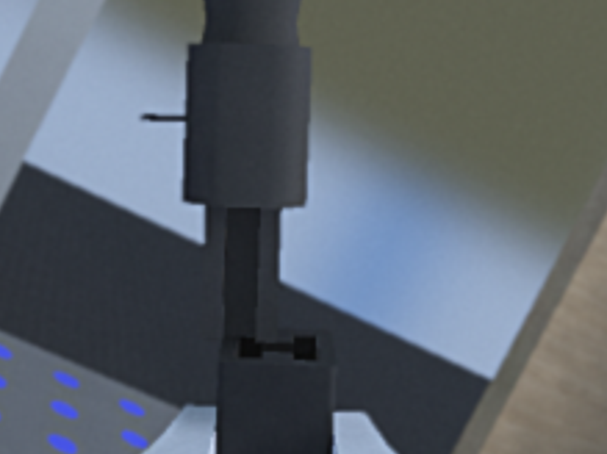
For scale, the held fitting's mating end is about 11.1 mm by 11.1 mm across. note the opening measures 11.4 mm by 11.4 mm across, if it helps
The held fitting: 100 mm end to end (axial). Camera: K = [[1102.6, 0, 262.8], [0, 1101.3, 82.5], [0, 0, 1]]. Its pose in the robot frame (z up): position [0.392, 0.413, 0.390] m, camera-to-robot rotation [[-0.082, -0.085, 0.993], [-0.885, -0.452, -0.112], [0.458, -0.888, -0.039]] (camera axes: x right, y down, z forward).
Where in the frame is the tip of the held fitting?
(240, 333)

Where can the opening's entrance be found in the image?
(277, 345)

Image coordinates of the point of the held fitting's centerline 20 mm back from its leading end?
(244, 198)

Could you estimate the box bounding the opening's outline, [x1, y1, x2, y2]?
[236, 332, 317, 359]

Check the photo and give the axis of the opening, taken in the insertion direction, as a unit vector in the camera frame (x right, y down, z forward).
[-0.03, 1.00, 0.09]

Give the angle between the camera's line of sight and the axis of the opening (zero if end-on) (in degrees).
72

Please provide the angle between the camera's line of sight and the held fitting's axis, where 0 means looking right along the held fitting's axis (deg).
77

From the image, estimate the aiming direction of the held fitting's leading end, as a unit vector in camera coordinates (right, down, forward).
[-0.04, 1.00, 0.00]

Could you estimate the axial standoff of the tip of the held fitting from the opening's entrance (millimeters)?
0.6

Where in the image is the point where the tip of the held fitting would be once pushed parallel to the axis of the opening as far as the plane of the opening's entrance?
(239, 336)

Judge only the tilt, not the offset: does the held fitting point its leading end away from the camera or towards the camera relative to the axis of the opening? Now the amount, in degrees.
5° towards

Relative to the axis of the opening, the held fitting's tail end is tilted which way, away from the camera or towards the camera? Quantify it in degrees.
5° away

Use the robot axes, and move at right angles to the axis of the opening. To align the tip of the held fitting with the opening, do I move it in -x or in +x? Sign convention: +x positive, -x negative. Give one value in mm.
-3.8

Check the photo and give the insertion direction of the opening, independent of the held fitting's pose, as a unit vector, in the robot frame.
[0.00, -0.43, -0.90]

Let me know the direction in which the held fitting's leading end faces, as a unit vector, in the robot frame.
[-0.08, -0.42, -0.90]

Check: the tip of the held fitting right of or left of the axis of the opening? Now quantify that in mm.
5.6 mm left

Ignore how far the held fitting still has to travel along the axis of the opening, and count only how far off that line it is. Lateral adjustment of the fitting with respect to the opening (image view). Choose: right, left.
Right

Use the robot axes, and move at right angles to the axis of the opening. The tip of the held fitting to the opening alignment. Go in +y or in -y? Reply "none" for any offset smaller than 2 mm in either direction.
-y
